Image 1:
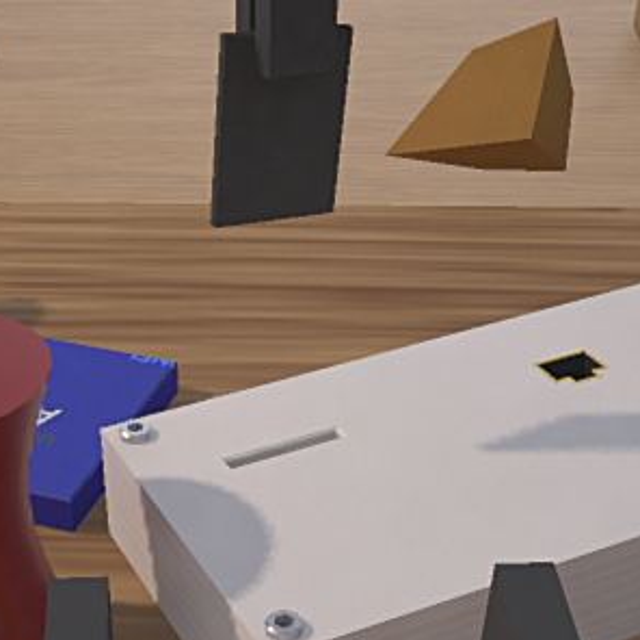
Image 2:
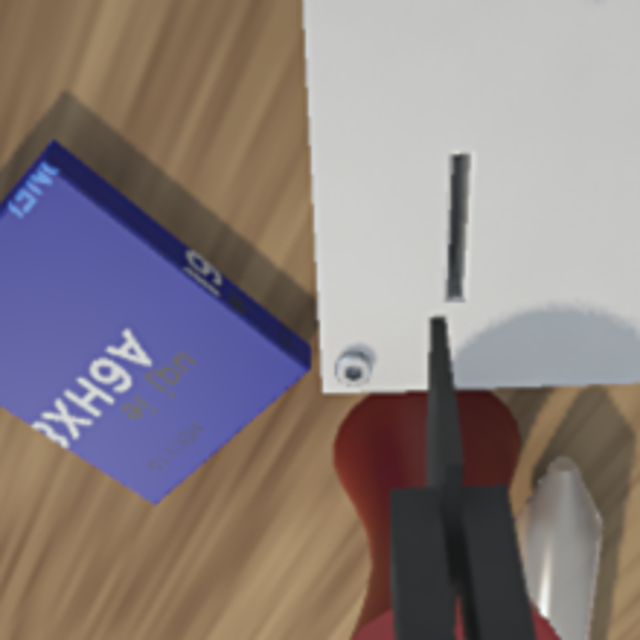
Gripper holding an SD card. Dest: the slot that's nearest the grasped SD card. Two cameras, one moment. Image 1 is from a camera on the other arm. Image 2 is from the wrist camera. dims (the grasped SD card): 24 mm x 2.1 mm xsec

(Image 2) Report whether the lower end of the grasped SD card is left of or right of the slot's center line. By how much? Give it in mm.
7.1 mm left
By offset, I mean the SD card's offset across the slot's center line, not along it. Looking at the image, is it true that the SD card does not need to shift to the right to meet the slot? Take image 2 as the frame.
No
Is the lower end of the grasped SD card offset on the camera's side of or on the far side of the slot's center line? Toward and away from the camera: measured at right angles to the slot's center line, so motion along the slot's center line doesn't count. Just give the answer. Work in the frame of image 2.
camera's side
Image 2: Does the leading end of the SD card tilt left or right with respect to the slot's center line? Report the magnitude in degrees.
1° right
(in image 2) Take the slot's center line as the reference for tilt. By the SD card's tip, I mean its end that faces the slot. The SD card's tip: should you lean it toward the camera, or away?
toward
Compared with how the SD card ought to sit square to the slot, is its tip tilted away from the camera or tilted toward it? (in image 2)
Away from the camera
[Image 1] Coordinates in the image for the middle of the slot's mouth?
(284, 447)
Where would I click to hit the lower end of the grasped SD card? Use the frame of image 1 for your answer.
(272, 218)
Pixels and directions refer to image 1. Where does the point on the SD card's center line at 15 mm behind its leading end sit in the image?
(279, 134)
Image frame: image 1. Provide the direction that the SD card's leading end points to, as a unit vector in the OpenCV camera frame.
[-0.04, 0.78, 0.62]
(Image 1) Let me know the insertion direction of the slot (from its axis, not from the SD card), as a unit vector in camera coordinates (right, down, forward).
[0.03, 0.74, 0.68]
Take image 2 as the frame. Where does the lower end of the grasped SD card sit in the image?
(435, 400)
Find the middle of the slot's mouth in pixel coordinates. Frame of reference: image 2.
(458, 230)
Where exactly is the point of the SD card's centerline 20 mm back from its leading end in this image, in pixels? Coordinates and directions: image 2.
(443, 491)
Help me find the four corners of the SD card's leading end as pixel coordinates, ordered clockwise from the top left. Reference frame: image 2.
(429, 315), (446, 315), (440, 476), (425, 476)
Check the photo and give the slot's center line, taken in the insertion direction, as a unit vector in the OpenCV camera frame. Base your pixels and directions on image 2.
[-0.03, -0.70, 0.72]
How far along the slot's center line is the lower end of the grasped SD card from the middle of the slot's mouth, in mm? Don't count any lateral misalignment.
44.6 mm
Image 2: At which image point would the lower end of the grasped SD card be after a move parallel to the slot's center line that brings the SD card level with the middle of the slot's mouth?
(413, 230)
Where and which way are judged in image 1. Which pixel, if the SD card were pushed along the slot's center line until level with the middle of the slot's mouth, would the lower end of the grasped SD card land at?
(269, 429)
